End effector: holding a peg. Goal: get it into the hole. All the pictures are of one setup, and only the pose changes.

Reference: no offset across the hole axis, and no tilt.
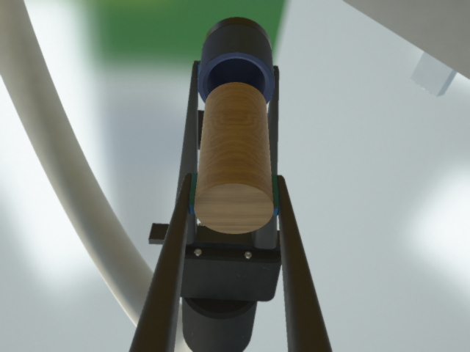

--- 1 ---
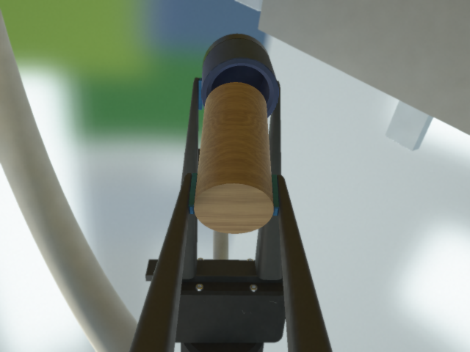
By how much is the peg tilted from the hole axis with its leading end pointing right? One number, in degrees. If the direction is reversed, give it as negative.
5
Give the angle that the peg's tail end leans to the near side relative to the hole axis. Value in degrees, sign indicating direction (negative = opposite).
-9
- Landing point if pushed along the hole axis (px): [234, 97]
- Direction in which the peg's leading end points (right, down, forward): [0.03, -0.73, 0.68]

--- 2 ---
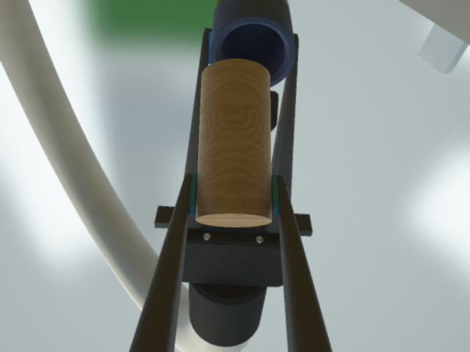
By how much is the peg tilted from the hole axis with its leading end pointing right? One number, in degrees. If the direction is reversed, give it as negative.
1
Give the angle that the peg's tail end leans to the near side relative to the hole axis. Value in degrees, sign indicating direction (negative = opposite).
-24
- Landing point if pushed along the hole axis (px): [236, 56]
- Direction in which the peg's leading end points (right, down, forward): [0.02, -0.96, 0.27]

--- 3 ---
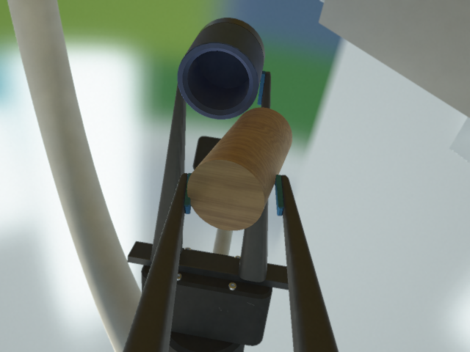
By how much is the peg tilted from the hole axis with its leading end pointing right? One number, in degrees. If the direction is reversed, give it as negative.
10
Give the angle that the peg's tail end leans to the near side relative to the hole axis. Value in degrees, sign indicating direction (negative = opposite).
8
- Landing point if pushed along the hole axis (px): [263, 131]
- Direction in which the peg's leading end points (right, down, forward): [0.30, -0.45, 0.84]

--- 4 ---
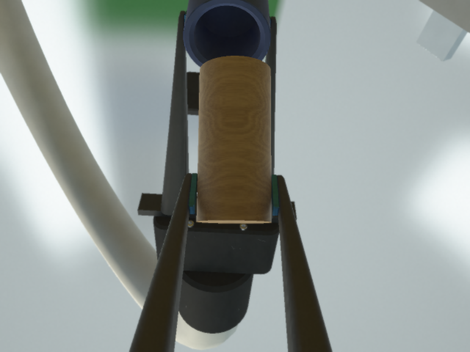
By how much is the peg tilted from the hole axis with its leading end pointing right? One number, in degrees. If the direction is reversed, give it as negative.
-1
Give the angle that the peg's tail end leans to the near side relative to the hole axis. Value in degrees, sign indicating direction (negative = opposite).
-30
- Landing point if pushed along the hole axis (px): [235, 42]
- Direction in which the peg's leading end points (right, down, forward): [0.01, -0.99, 0.14]

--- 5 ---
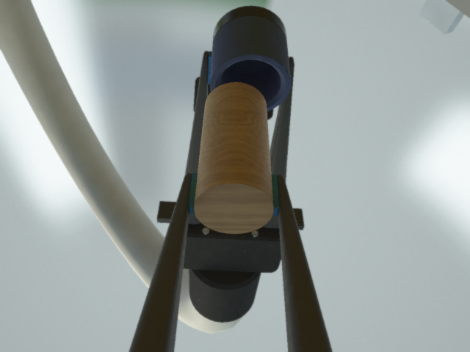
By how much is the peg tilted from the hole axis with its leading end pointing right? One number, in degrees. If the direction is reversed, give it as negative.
0
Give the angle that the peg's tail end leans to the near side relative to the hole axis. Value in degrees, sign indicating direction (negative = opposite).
10
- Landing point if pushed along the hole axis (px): [235, 92]
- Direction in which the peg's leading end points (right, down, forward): [0.03, -0.73, 0.68]

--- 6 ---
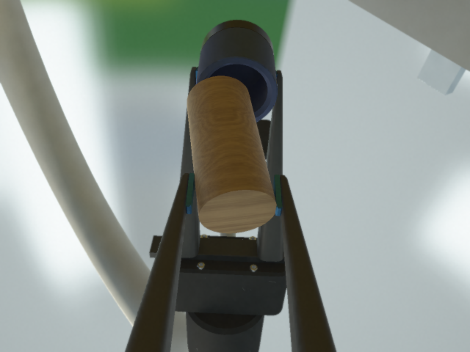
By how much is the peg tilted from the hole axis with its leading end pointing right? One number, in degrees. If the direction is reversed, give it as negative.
-9
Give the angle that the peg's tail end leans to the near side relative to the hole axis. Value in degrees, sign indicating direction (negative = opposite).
-6
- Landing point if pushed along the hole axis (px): [218, 94]
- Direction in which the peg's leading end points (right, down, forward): [-0.13, -0.79, 0.59]

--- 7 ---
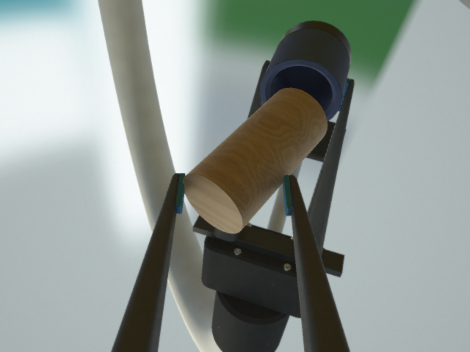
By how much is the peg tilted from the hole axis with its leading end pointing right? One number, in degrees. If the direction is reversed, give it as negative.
19
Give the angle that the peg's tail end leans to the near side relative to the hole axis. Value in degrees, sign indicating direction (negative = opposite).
-5
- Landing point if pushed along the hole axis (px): [303, 99]
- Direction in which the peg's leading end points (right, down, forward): [0.61, -0.62, 0.49]
